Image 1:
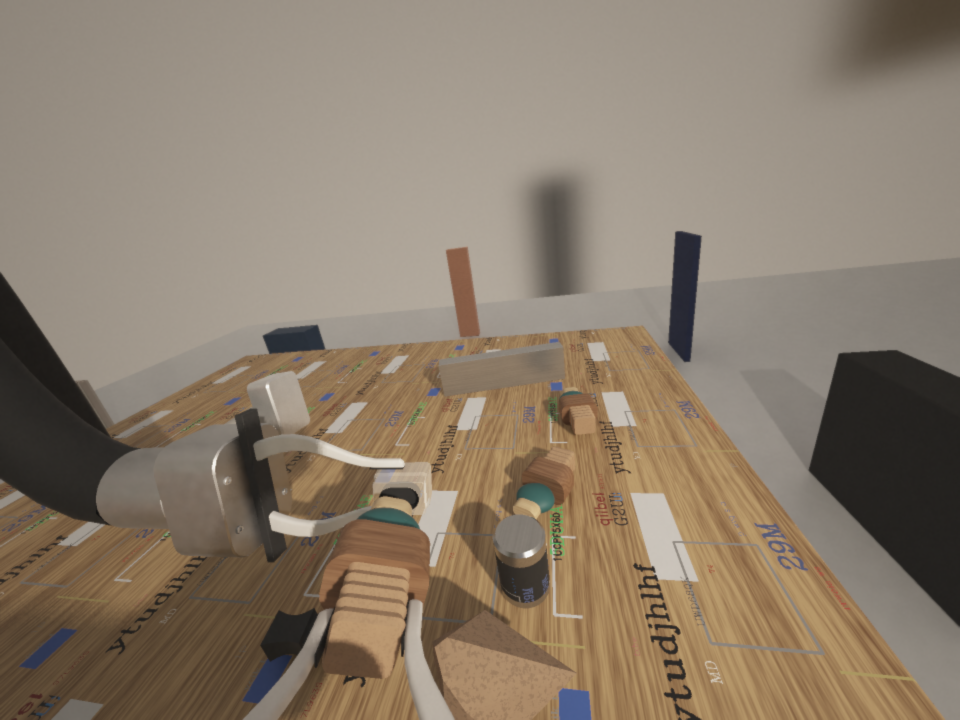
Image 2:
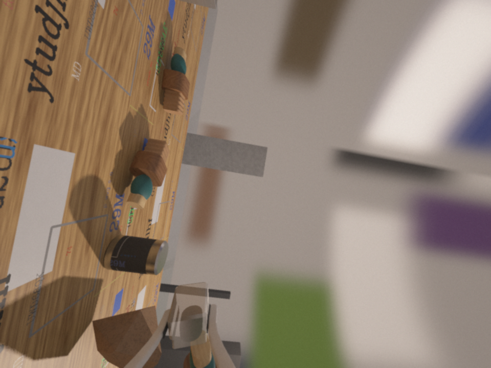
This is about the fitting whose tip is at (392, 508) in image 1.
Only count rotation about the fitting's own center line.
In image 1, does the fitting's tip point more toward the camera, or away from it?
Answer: away
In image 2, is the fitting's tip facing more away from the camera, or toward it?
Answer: toward
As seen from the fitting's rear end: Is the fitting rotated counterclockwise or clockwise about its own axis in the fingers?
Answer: clockwise
